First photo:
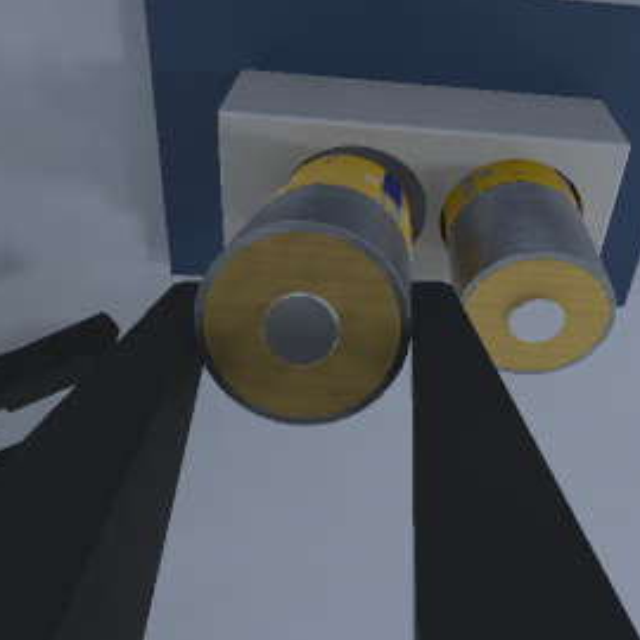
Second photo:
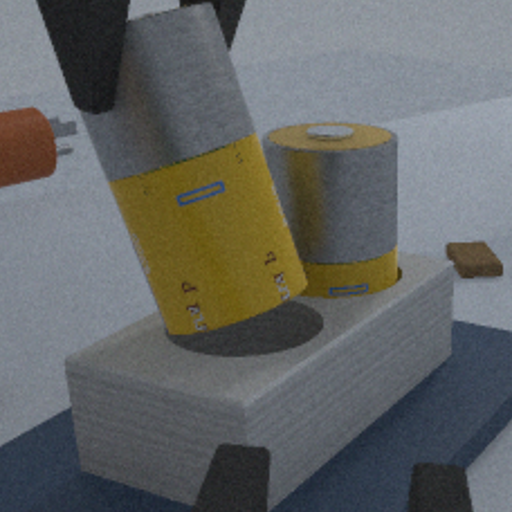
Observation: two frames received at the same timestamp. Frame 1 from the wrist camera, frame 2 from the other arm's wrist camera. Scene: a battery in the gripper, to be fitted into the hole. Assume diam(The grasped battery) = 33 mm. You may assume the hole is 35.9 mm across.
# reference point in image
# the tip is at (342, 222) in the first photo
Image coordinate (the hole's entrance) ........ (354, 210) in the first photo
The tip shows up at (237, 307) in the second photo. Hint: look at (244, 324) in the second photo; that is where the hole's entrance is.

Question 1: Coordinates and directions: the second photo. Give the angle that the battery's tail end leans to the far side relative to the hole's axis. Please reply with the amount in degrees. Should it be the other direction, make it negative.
9.7
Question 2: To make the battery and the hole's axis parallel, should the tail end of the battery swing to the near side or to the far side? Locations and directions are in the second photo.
near side
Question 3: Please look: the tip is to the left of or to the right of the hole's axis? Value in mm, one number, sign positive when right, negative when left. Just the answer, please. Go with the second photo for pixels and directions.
-1.3
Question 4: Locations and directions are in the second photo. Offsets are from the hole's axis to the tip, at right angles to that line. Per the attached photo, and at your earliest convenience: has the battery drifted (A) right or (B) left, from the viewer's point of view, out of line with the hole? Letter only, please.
B
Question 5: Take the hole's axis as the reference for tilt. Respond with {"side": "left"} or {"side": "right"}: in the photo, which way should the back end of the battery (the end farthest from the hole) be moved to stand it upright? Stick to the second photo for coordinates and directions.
{"side": "right"}
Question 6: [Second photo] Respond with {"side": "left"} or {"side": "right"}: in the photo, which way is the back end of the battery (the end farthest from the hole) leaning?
{"side": "left"}
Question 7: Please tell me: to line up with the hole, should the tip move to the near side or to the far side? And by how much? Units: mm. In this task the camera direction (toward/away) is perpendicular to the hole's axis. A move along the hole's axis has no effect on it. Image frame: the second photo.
far side, 2.3 mm
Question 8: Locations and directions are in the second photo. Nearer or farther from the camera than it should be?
nearer
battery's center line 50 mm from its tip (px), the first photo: (312, 299)
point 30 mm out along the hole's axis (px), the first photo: (345, 287)
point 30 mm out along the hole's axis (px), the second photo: (236, 194)
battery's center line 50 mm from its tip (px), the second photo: (154, 81)
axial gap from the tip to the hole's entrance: 5.2 mm
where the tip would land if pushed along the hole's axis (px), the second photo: (239, 328)
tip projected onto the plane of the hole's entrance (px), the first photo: (344, 210)
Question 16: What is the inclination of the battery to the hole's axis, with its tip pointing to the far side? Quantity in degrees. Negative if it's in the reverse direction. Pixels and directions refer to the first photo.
18.4
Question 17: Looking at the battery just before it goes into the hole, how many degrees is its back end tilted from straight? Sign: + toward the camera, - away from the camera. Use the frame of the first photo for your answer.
+18.4°
